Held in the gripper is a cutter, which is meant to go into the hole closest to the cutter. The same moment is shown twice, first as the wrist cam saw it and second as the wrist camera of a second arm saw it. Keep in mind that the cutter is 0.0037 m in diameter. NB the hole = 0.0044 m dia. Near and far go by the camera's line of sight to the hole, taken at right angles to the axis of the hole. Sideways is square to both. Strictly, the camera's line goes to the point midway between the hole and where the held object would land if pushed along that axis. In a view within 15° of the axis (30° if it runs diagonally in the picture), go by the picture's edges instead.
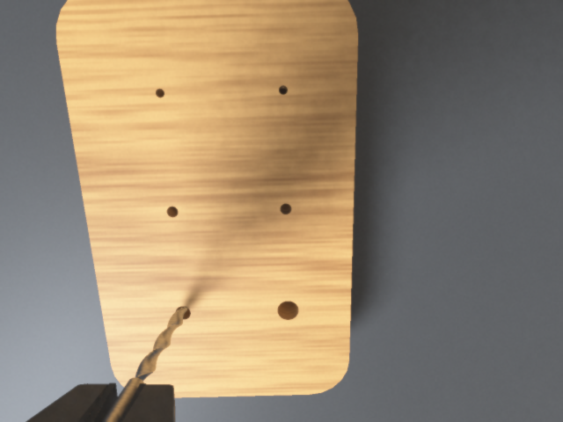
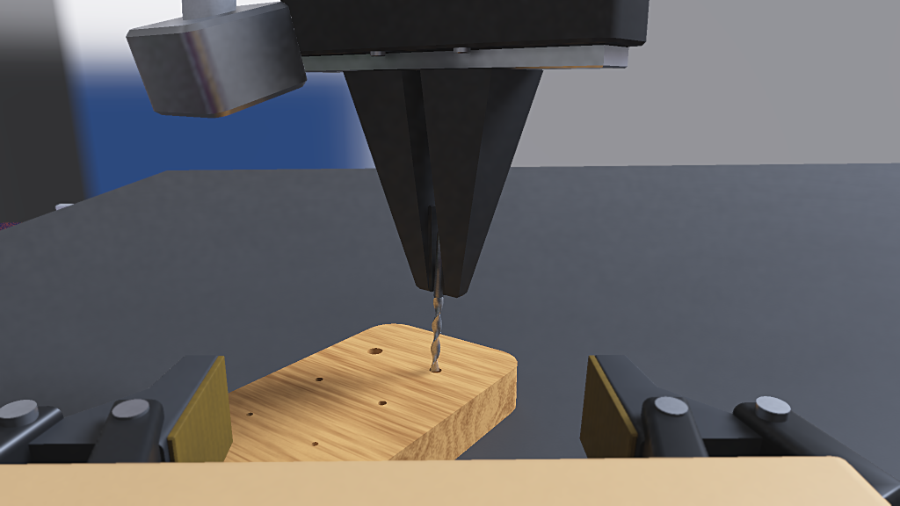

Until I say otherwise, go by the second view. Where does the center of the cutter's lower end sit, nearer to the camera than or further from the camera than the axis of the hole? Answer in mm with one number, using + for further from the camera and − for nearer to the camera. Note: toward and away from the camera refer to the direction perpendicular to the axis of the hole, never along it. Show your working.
The second view: leading end at [434, 370], hole at [435, 370]
The first view: leading end at [183, 310], hole at [183, 313]
Let g be the gap along the axis, d the offset away from the second view's camera, and s the offset to the right in the second view
s ≈ -0.6 mm
In the second view it looks 0.0 mm out along the axis: 0.9 g + 0.43 d = 0.0
In the first view it looks -0.3 mm across the axis (right is positive): 0.9 d - 0.43 s = -0.3
Solving: g = 0.3 mm, d = -0.6 mm
=> -0.6

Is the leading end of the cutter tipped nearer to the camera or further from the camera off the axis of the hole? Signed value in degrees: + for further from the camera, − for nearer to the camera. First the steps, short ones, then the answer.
Leading end at [434, 370]
30 mm back along its center line: [438, 295]
If it were straight, that would be at [433, 293]
The difference has a component of 1.3 px nearer to the camera
At about 0.91 px/mm, that's 1.3 / 0.91 = 1.4 mm
Its rear end leans asin(1.4 / 30) = 3° that way, so its leading end points further from the camera
=> +3

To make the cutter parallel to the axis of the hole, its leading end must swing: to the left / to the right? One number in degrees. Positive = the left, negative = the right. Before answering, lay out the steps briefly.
Leading end at [434, 370]
30 mm back along its center line: [438, 295]
If it were straight, that would be at [433, 293]
The difference has a component of 5.3 px to the right
At about 2.8 px/mm, that's 5.3 / 2.8 = 1.9 mm
Its rear end leans asin(1.9 / 30) = 4° that way, so its leading end points to the left
=> -4

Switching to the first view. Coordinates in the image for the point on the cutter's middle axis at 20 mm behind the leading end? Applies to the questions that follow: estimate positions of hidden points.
[155, 355]

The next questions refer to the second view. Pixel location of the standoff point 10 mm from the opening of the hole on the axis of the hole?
[435, 345]

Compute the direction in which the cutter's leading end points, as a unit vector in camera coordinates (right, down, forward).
[-0.06, 0.95, 0.30]

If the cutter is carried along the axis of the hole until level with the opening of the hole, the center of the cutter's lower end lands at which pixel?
[434, 371]

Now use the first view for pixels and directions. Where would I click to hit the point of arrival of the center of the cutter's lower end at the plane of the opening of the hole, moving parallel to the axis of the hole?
[183, 310]

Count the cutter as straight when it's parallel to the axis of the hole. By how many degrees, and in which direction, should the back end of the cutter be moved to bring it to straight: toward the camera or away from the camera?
2°, toward the camera

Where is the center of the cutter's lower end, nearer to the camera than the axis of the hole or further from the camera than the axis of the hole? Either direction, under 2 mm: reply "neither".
neither

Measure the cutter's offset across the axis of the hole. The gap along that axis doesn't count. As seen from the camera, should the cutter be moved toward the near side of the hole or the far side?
far
